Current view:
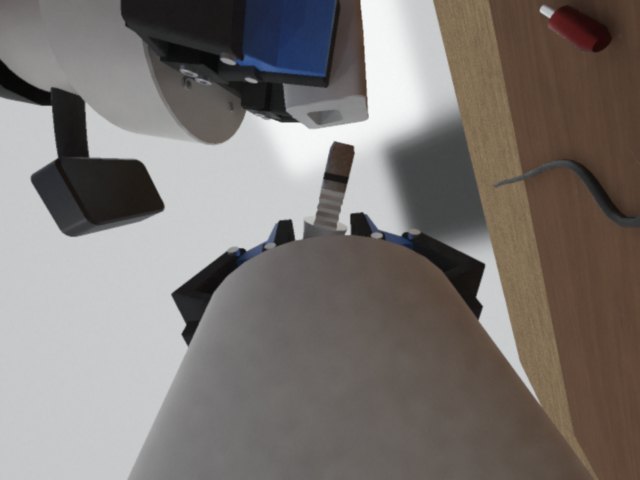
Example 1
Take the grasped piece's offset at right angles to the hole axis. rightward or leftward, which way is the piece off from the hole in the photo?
rightward
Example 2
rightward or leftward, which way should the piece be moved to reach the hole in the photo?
leftward
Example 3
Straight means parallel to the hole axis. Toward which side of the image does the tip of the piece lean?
Right
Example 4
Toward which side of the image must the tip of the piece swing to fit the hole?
Left
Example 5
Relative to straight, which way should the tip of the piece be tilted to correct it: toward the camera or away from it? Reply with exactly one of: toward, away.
away
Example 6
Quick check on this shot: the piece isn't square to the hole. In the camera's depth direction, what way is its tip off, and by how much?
Toward the camera, 5.8°
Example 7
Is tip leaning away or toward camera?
toward
